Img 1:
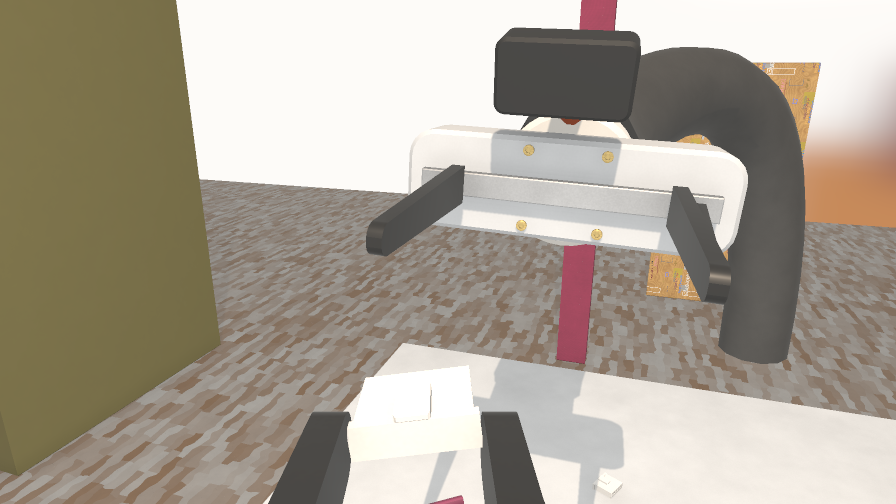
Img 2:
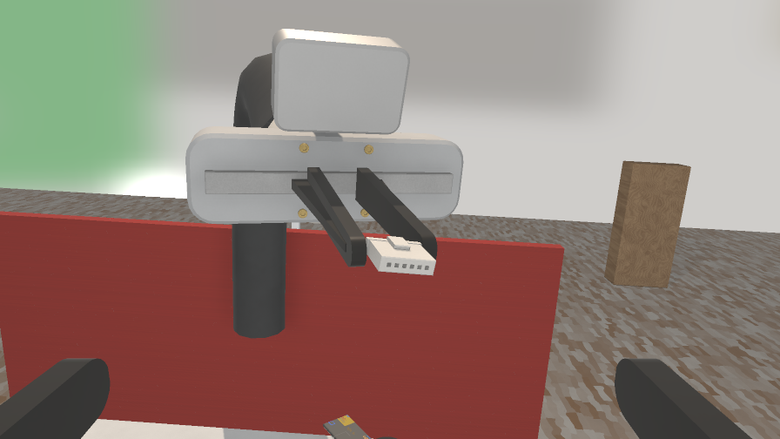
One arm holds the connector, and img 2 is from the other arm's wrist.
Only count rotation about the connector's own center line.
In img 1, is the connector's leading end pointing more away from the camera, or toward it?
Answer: away

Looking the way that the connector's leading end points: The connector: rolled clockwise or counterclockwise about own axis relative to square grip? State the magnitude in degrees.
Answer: counterclockwise, 7 deg
